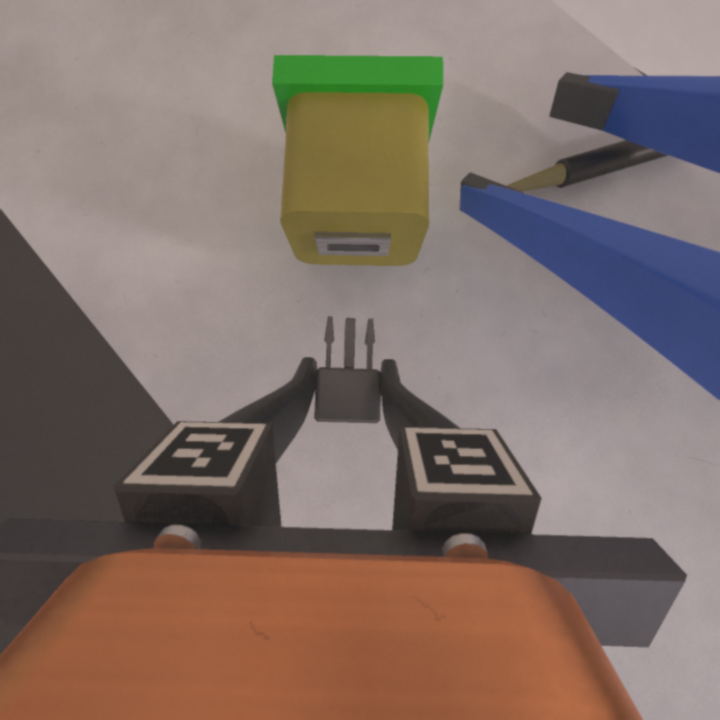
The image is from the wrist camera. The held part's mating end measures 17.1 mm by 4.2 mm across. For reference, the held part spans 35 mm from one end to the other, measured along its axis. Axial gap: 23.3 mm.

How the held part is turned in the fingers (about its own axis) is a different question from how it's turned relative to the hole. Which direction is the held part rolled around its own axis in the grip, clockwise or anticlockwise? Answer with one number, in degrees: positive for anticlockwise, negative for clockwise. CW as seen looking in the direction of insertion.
-6
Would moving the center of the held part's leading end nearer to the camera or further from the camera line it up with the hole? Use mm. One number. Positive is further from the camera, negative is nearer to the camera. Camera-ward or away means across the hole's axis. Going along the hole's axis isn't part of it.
-5
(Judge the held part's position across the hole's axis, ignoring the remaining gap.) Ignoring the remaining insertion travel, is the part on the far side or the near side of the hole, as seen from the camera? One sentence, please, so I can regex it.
It is on the far side.
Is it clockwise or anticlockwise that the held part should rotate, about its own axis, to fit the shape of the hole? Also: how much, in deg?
6 degrees anticlockwise
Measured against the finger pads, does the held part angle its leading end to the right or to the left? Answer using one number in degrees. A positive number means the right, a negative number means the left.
0
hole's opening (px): (352, 247)
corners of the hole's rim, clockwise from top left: (325, 243), (379, 244), (379, 251), (327, 250)
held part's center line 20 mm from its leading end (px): (348, 377)
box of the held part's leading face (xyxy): [327, 316, 373, 322]
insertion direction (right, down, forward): [0.02, -0.99, 0.15]
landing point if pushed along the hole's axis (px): (352, 254)
